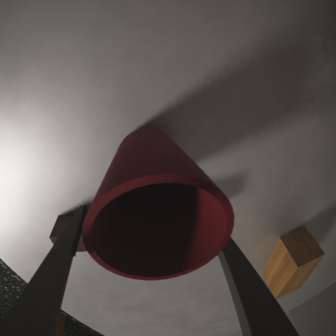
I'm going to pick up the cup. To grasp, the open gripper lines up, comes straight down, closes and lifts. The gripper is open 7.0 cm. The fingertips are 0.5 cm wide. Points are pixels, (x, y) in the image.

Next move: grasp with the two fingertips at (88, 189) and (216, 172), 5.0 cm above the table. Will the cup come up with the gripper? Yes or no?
Yes
